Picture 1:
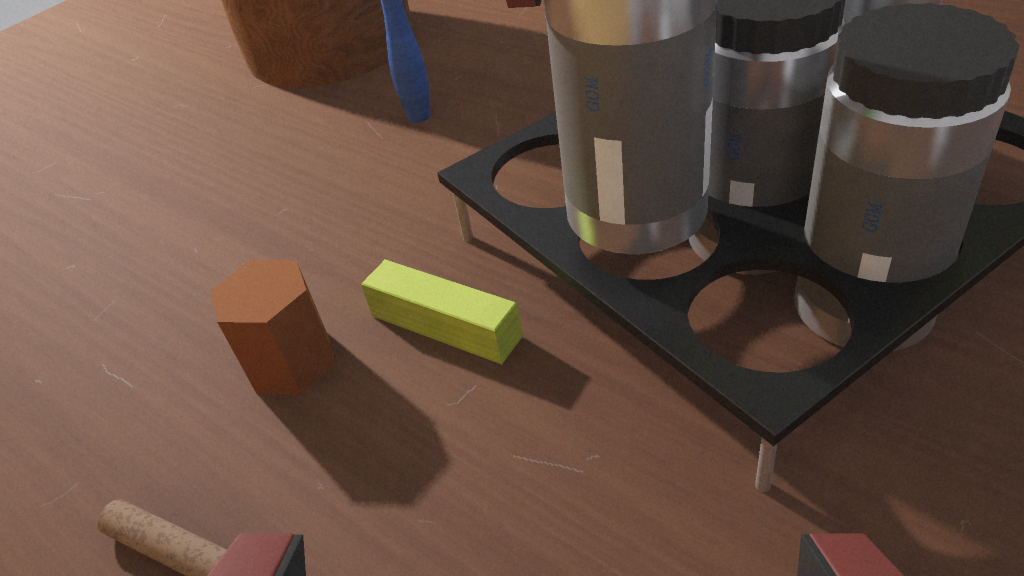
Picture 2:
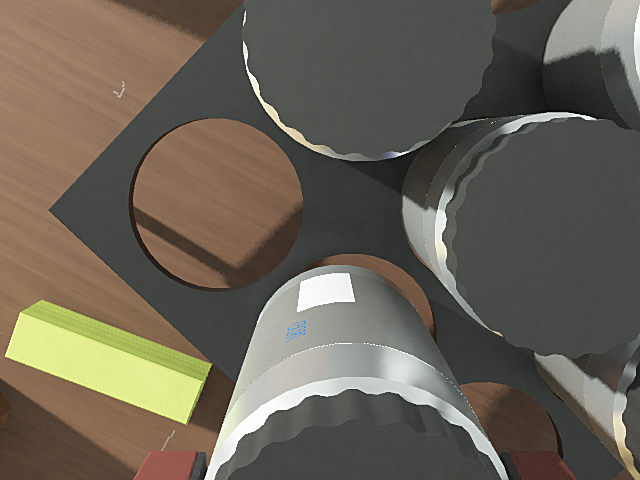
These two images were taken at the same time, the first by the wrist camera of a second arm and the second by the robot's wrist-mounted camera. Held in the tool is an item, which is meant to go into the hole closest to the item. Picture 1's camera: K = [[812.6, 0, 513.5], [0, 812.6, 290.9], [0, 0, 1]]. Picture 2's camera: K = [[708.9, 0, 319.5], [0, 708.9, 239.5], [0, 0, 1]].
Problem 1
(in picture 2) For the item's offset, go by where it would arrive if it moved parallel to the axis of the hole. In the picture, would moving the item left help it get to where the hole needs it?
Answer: No

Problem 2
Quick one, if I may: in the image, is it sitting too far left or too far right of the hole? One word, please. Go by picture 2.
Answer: left
